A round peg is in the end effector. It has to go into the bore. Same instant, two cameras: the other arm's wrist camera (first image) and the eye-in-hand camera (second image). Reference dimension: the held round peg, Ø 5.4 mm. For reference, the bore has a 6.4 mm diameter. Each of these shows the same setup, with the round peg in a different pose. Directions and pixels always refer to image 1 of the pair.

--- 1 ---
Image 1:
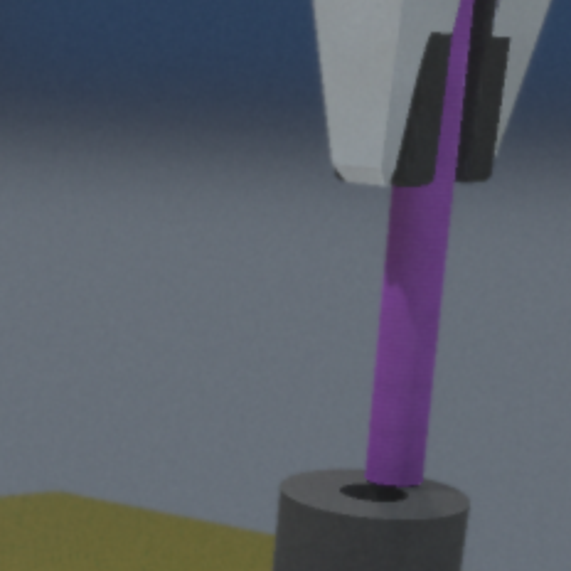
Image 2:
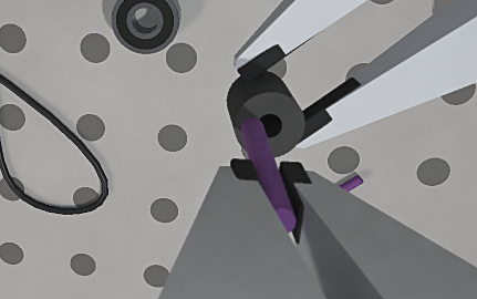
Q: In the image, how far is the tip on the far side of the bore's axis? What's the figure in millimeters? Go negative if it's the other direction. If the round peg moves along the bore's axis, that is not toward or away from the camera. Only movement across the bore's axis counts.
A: 4.0
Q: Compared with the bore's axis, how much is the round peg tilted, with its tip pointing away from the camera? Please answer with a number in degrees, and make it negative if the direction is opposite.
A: -1.4
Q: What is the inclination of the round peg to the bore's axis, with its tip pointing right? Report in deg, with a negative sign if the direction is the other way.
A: 1.0
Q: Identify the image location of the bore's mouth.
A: [374, 492]
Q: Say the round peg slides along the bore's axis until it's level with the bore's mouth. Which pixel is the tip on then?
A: [393, 483]

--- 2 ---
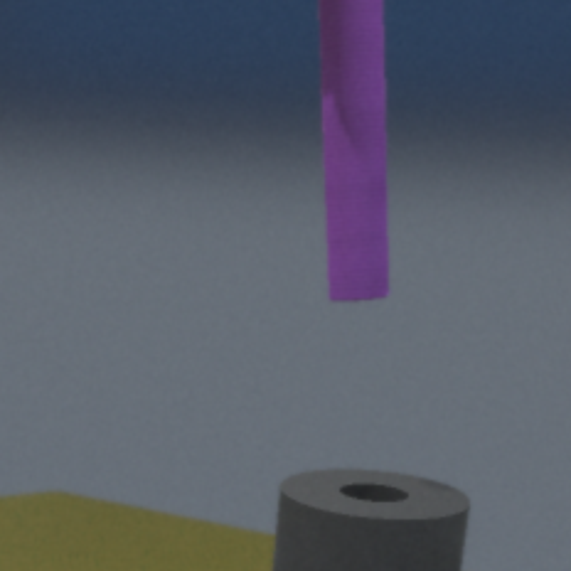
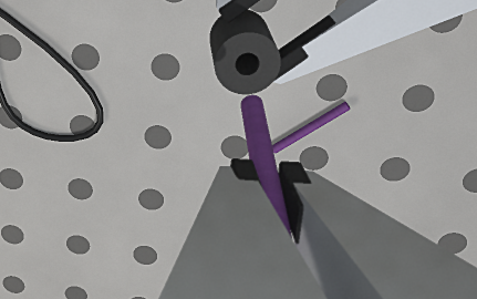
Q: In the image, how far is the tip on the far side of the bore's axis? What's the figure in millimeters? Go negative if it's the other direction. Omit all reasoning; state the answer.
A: 2.3
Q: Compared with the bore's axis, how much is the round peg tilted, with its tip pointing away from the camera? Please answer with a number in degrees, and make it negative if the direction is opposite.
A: -4.1
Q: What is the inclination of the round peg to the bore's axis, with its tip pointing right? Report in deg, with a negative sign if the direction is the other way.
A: 7.6
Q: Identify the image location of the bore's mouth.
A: [374, 492]
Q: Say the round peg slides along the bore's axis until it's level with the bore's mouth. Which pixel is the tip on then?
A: [339, 483]

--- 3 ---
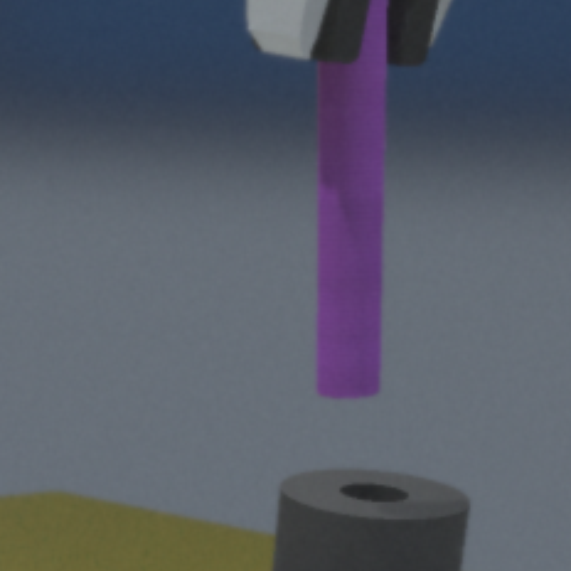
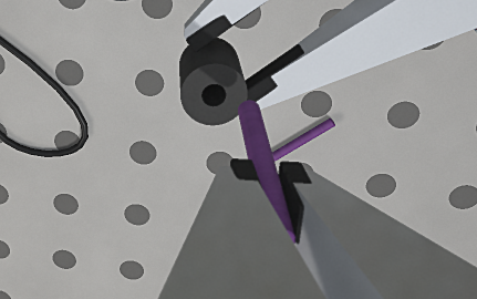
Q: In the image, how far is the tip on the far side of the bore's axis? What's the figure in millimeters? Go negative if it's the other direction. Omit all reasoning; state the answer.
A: -7.2
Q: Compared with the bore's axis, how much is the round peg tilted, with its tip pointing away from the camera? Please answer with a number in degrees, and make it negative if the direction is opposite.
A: -1.7
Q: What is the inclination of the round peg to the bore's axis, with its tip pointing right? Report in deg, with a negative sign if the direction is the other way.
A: 5.3
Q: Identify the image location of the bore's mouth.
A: [374, 492]
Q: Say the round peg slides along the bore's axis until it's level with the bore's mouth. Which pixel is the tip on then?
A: [336, 509]

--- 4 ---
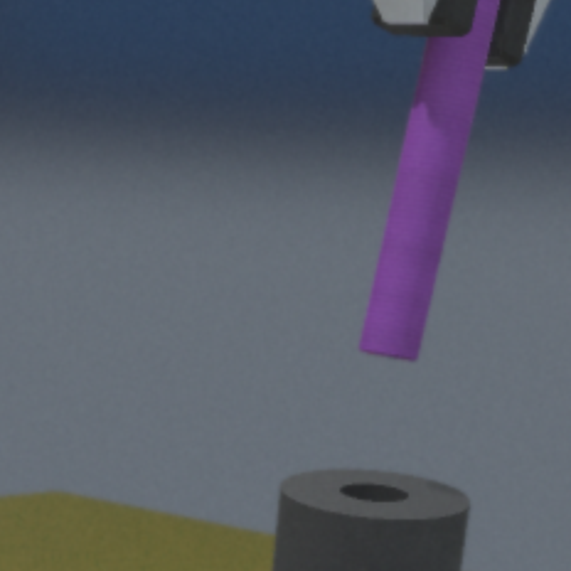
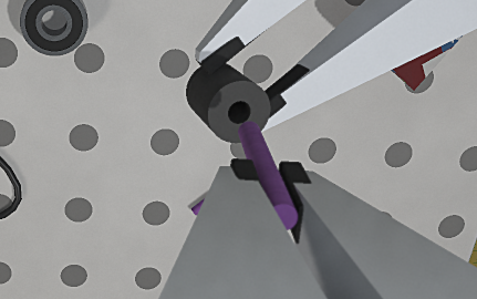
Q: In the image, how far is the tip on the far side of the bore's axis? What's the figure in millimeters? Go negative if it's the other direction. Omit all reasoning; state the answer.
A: 2.0
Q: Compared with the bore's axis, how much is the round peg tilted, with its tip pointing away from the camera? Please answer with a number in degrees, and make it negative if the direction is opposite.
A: -11.1
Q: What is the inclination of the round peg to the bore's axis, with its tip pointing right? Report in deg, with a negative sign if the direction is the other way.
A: -6.3
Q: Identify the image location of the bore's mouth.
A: [374, 492]
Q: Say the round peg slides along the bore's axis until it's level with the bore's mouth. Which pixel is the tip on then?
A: [372, 487]

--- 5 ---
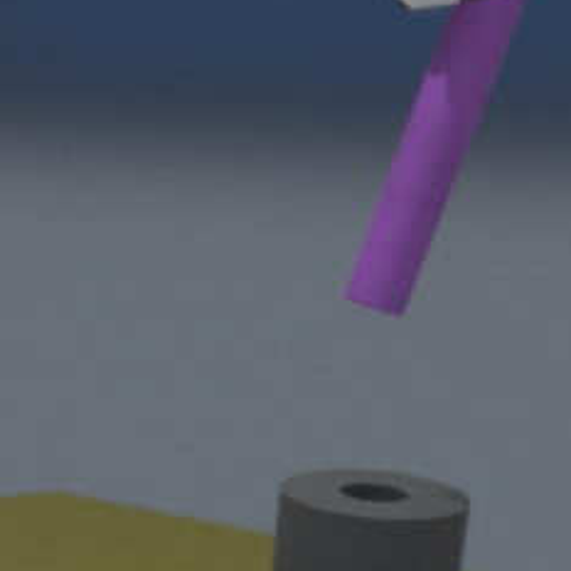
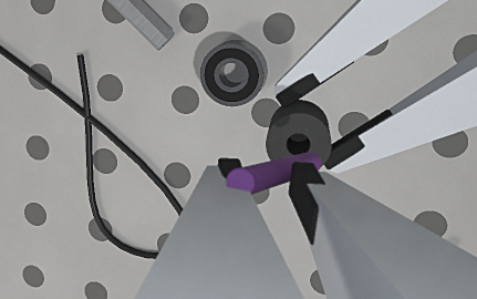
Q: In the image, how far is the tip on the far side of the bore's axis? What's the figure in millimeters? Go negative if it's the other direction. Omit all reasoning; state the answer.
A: -2.6
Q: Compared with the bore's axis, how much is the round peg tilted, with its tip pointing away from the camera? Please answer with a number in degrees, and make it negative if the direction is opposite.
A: -10.1
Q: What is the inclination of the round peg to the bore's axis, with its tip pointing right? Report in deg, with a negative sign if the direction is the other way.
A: -14.7
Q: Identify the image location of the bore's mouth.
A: [374, 492]
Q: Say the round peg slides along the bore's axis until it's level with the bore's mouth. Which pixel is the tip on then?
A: [352, 497]
